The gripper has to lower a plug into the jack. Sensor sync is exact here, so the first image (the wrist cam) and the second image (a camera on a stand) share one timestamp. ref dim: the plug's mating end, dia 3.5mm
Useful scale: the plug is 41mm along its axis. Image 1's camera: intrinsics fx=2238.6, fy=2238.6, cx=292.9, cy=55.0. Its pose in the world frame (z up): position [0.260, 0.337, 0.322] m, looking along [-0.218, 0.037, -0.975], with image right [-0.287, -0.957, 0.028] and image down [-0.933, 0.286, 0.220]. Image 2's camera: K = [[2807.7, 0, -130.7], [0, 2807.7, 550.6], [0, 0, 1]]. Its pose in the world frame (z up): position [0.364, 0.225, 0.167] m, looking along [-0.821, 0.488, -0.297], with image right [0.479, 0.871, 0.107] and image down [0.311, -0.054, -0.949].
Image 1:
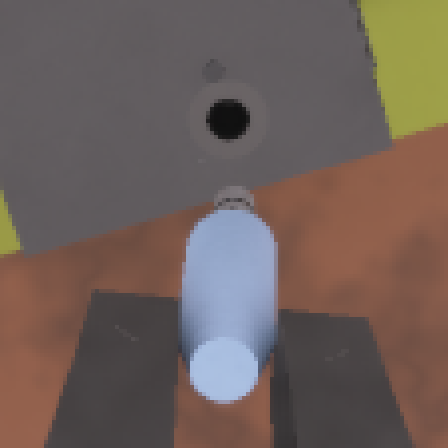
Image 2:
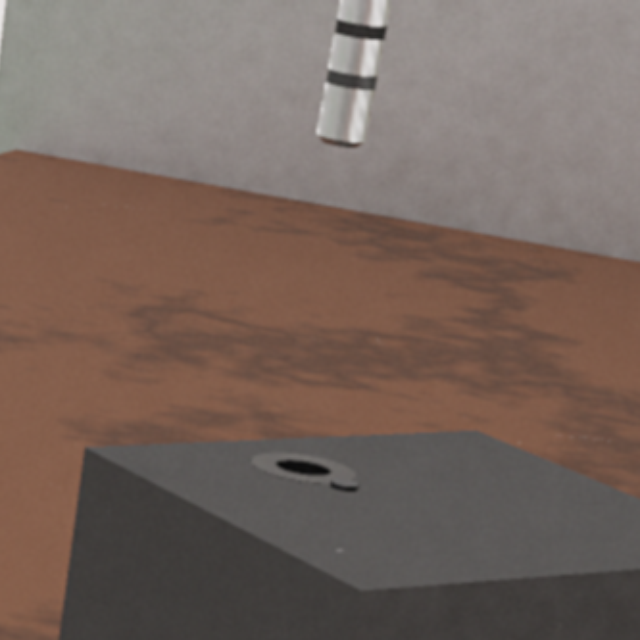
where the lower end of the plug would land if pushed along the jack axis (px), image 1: [233, 133]
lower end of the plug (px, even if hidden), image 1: [234, 204]
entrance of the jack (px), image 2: [303, 468]
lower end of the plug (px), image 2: [340, 144]
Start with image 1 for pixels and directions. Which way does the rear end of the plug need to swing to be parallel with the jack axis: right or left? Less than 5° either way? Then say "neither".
neither
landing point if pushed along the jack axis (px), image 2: [289, 462]
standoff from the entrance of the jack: 23.6 mm
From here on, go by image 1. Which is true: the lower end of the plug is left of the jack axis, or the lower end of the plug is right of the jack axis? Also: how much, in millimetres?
0.5 mm right
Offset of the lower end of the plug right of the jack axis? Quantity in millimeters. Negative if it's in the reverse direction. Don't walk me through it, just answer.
0.5
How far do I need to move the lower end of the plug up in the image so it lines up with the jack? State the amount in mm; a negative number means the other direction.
1.4
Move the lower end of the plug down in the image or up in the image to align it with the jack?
up
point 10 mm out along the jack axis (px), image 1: [228, 146]
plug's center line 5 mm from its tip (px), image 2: [352, 74]
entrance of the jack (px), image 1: [228, 119]
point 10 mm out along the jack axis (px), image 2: [324, 335]
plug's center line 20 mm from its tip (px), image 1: [229, 275]
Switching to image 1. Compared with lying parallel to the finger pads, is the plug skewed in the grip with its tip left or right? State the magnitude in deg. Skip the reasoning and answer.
1° right
